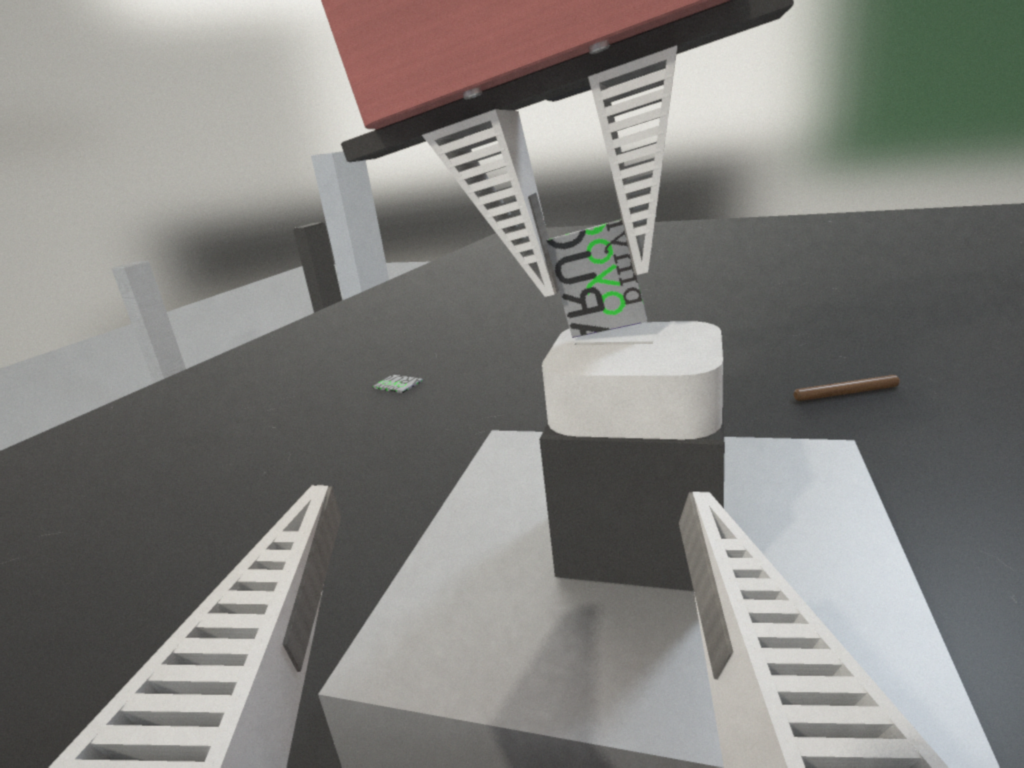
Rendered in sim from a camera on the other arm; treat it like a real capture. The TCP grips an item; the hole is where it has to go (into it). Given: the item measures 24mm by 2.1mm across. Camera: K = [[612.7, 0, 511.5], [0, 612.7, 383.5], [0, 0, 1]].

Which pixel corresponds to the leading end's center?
(609, 329)

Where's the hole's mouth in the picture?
(613, 343)

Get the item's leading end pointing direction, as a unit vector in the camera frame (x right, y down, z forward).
[0.28, 0.91, 0.31]

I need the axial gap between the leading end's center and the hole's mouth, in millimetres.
3.3

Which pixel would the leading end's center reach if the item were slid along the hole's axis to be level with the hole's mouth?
(609, 339)

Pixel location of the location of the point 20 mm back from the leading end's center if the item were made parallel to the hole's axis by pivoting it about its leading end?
(605, 266)

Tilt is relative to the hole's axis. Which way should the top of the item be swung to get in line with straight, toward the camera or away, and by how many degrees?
Toward the camera, 2°

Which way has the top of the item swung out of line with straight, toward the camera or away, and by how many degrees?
Away from the camera, 2°

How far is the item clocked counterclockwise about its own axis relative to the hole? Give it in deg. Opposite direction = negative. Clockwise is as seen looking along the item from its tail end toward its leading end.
3

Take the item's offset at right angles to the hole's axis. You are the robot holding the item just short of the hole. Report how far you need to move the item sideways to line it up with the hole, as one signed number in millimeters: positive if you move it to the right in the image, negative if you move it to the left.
+1.0 mm

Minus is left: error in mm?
-1.0 mm

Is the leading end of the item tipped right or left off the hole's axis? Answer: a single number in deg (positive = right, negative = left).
10

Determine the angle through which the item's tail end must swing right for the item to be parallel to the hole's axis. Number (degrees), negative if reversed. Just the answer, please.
10

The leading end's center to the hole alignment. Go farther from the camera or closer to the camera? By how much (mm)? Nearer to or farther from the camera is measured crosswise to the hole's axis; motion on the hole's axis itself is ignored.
3.9 mm closer

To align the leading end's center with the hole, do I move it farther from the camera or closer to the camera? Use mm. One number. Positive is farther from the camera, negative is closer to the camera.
-3.9
